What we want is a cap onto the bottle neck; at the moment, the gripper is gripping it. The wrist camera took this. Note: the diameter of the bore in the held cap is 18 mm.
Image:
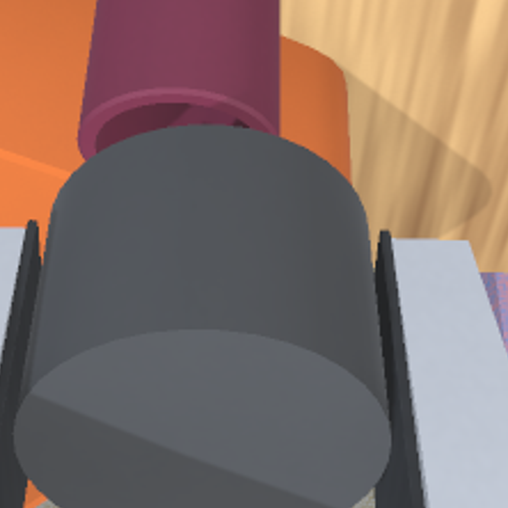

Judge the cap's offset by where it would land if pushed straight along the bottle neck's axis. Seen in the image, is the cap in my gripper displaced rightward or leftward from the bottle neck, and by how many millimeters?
Rightward, 2.6 mm
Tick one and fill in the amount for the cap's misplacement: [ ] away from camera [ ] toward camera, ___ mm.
Toward camera, 3.2 mm
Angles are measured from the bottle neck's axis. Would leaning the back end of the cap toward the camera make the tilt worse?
Yes
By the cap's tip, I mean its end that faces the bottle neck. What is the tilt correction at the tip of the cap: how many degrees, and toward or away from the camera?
11° toward the camera
